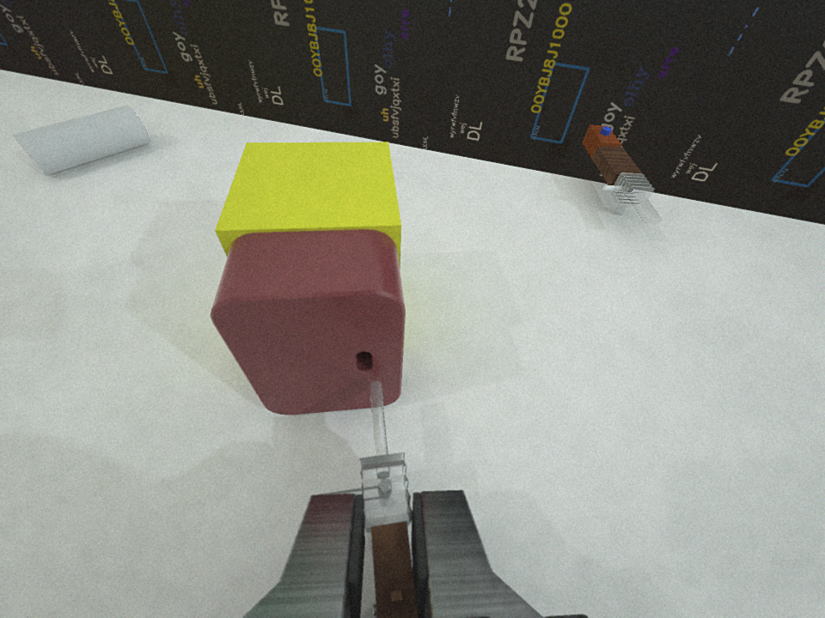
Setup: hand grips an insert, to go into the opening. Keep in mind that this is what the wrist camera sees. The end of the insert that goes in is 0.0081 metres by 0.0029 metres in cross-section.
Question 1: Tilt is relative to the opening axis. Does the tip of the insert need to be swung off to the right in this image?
Yes.
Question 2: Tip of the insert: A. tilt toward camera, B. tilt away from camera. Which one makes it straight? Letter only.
B
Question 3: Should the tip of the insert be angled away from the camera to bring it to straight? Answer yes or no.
yes
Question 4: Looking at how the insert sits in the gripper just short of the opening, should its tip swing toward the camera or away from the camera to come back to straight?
Its tip should swing 4° away from the camera.
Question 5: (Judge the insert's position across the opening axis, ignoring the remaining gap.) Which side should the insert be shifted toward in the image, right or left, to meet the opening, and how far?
Left, 3 mm
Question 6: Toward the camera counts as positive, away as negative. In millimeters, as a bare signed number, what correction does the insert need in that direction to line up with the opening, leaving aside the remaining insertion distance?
8
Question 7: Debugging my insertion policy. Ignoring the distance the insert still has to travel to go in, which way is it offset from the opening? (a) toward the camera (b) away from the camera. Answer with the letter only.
b
